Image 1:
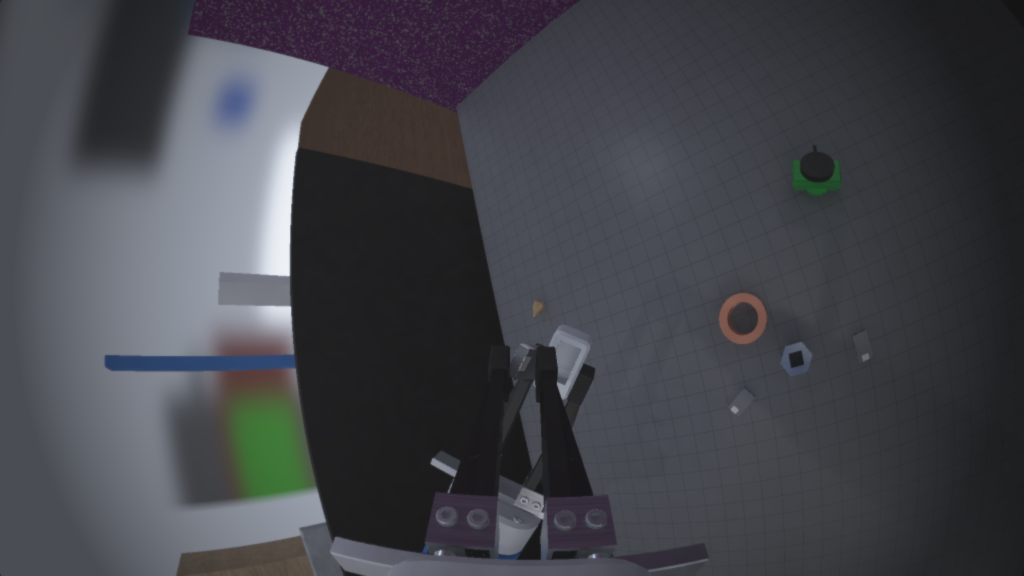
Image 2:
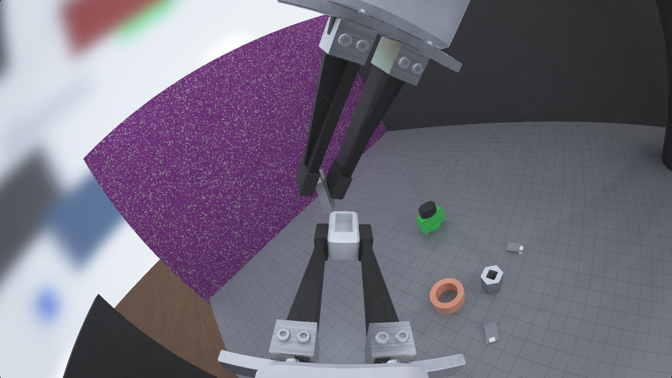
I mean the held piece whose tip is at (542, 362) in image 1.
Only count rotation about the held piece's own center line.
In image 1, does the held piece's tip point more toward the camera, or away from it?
Away

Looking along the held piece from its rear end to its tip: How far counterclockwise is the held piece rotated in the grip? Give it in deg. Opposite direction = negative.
-28
